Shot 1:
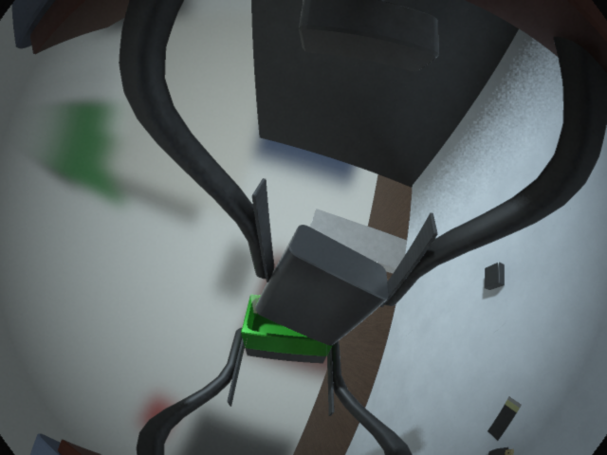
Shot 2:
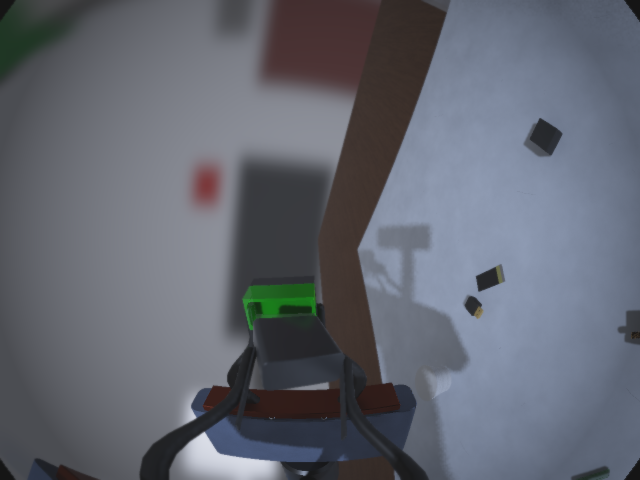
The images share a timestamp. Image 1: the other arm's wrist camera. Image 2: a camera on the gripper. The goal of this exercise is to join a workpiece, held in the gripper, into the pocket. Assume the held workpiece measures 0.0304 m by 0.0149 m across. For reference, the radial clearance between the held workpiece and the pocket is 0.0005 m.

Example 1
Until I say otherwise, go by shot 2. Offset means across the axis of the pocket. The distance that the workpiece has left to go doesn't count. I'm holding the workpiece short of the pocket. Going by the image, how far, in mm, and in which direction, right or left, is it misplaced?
4.3 mm, right
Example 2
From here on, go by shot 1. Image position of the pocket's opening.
[289, 317]
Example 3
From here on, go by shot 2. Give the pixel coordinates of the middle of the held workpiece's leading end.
[285, 330]
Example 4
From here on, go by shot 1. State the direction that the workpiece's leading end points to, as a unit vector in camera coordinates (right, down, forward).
[-0.42, 0.74, 0.52]
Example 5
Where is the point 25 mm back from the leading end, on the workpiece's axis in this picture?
[336, 270]
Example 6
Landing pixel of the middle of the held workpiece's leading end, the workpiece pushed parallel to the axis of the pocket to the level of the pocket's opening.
[297, 325]
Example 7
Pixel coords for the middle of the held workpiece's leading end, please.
[299, 315]
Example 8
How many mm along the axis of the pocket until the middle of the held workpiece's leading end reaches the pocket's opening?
7.7 mm
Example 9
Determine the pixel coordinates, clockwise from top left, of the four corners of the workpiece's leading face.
[267, 281], [338, 315], [334, 347], [252, 311]
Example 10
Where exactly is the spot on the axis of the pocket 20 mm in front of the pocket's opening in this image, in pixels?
[292, 285]
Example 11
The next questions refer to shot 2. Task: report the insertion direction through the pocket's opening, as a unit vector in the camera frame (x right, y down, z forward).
[-0.01, -0.28, 0.96]
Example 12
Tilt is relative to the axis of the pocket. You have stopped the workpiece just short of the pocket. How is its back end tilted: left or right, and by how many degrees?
Right, 18.1°
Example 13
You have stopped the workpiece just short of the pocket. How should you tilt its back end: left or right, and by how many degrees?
Left, 18.1°
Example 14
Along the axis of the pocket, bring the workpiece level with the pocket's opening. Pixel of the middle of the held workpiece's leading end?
[287, 320]
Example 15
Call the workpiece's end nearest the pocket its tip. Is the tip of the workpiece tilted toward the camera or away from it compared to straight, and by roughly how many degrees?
Away from the camera, 7.1°
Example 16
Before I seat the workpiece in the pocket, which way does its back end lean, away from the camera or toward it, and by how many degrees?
Toward the camera, by 7.1 degrees.
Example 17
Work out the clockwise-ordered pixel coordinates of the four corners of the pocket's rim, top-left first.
[245, 302], [311, 300], [313, 327], [251, 328]
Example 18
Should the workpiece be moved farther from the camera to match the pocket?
No
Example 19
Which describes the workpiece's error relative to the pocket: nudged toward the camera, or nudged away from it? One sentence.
It's nudged away from the camera.
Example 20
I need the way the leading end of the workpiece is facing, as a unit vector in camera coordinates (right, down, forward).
[-0.34, -0.22, 0.91]
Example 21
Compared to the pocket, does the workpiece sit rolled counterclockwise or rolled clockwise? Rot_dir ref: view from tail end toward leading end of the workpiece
Clockwise
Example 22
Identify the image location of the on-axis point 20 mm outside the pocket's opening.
[273, 342]
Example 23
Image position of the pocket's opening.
[279, 315]
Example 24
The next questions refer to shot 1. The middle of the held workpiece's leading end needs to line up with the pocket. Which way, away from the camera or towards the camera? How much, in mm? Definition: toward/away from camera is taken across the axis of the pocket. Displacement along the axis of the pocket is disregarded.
Away, 3.2 mm
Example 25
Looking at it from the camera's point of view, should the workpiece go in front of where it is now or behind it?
behind
